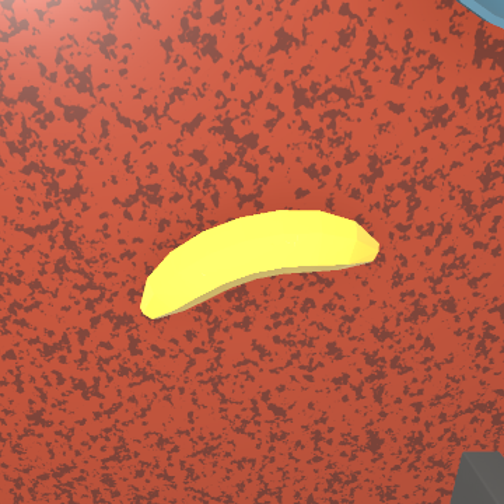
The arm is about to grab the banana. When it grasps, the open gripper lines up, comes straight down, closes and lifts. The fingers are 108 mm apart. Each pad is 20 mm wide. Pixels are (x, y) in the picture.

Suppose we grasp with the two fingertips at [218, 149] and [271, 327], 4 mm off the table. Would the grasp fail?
No
